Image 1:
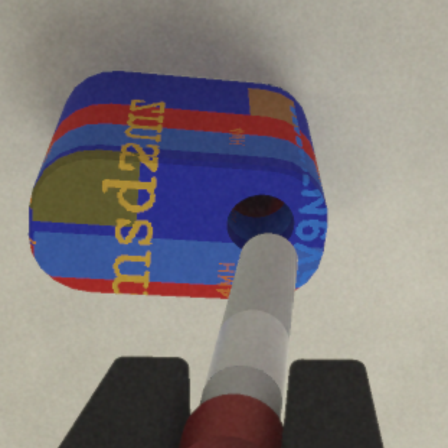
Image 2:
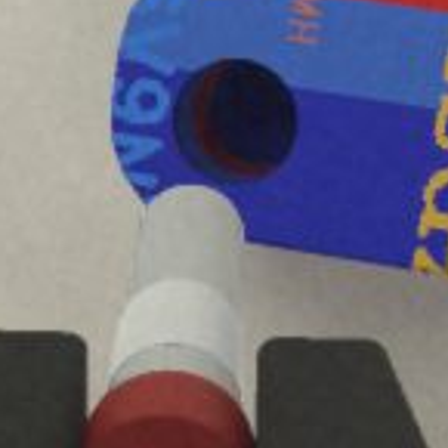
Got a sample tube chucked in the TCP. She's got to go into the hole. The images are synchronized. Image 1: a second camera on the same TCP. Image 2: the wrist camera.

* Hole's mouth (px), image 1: [260, 224]
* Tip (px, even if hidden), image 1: [269, 258]
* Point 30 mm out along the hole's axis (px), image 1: [269, 327]
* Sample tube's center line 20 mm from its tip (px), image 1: [257, 318]
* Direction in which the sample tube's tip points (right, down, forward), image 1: [0.00, -0.24, 0.97]
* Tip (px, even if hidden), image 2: [191, 232]
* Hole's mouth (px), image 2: [234, 121]
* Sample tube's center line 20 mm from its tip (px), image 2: [183, 308]
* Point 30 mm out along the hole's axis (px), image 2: [186, 141]
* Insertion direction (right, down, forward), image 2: [0.14, -0.12, 0.98]
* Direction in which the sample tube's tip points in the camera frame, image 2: [0.02, -0.29, 0.96]
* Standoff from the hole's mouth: 23.8 mm
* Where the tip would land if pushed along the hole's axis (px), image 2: [229, 205]
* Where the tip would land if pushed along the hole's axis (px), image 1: [261, 184]
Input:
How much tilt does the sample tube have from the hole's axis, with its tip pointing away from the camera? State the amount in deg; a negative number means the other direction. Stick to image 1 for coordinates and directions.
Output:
10.3
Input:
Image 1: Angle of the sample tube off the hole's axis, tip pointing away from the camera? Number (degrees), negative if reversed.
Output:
10.3
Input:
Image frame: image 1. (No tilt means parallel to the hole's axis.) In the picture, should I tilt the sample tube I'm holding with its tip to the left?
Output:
Yes
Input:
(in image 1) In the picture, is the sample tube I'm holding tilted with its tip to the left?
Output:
No
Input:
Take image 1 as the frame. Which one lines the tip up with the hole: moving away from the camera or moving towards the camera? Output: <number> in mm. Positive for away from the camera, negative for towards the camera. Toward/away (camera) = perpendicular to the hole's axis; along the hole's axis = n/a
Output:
7.9
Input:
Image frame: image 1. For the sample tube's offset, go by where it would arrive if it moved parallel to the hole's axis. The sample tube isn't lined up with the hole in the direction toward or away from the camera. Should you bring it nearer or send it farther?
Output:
Farther
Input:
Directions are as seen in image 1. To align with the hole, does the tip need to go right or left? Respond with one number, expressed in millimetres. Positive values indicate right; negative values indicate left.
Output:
-0.9
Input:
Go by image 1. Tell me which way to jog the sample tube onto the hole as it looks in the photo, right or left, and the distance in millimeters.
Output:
Left, 0.9 millimeters
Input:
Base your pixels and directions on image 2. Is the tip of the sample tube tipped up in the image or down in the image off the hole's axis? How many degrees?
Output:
9.9° up
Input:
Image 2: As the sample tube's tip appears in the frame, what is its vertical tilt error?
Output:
Tip tilted up
